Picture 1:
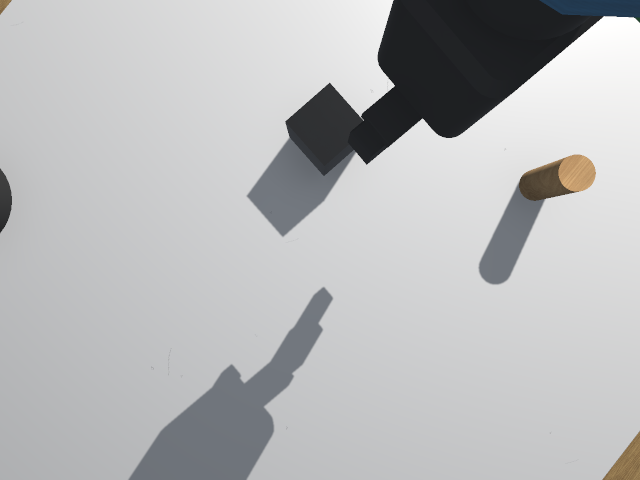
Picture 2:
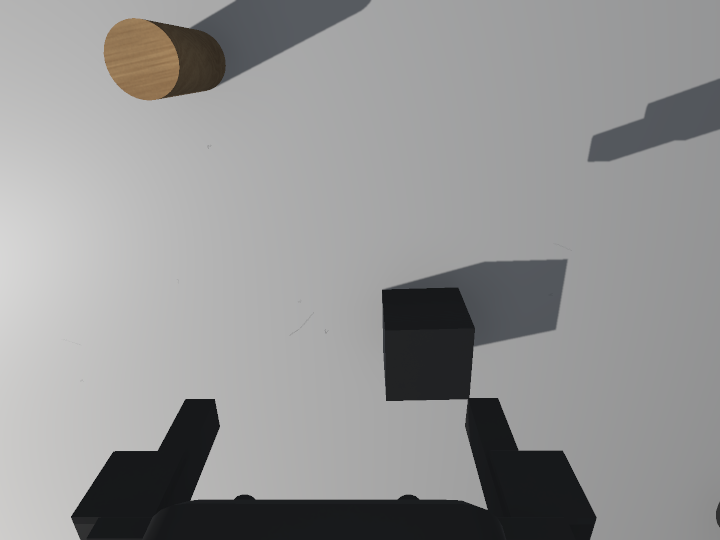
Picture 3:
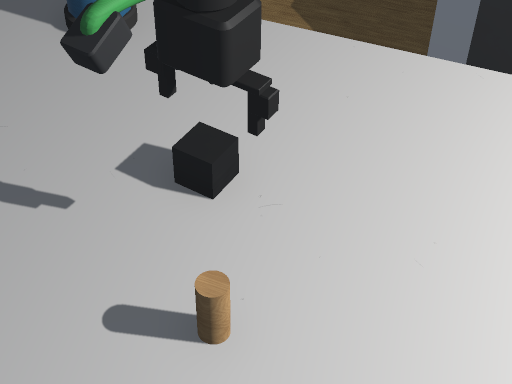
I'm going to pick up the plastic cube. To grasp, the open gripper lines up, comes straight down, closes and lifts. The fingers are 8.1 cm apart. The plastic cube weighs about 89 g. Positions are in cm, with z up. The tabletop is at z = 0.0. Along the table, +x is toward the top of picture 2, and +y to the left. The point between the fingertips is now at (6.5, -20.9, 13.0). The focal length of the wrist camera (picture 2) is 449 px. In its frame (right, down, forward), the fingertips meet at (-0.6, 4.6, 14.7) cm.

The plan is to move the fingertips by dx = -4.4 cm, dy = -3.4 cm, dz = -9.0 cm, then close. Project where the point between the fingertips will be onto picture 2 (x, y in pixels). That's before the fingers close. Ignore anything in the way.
(412, 359)

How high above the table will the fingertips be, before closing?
4.0 cm

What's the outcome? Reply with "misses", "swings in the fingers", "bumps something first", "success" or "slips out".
success

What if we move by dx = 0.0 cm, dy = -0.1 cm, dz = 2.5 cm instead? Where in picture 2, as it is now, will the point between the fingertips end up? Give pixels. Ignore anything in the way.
(341, 474)

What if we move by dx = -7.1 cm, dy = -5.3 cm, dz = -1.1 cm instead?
(472, 527)

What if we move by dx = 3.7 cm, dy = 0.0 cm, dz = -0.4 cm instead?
(339, 304)

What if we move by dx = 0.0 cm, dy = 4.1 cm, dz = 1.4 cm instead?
(200, 442)
